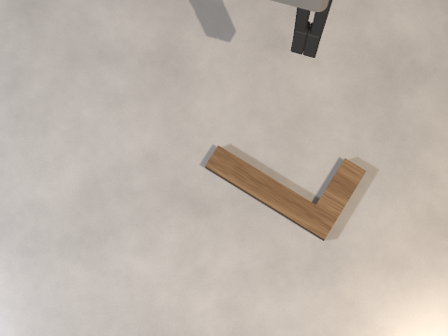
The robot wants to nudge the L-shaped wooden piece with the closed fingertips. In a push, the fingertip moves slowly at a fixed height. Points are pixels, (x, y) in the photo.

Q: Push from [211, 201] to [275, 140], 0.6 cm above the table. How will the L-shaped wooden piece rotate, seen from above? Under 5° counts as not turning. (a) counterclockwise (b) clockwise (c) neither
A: b
